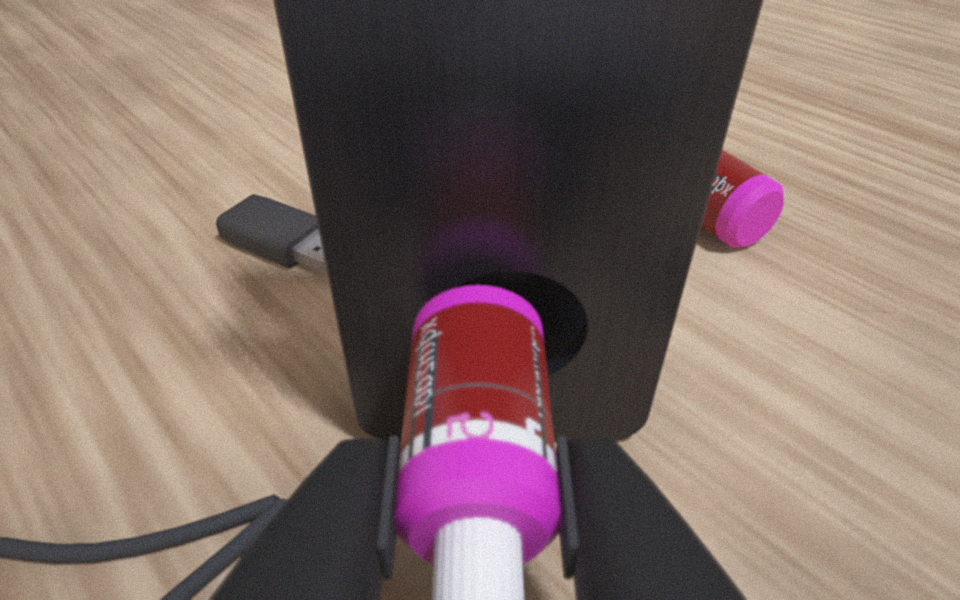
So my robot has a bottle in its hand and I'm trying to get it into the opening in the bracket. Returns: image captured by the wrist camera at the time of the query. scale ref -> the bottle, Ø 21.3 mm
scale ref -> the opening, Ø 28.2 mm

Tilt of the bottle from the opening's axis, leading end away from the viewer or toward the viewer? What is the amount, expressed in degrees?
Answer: 0°

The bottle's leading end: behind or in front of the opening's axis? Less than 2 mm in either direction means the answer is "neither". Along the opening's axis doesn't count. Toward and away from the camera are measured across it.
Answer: in front

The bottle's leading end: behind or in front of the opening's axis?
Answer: in front
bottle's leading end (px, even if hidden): (477, 326)
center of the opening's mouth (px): (509, 332)
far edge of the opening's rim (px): (509, 384)
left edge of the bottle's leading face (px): (426, 327)
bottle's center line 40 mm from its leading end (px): (477, 552)
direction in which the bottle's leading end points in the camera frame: [0.00, -0.67, 0.75]
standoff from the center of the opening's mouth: 4.3 mm
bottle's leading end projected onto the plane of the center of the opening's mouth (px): (477, 308)
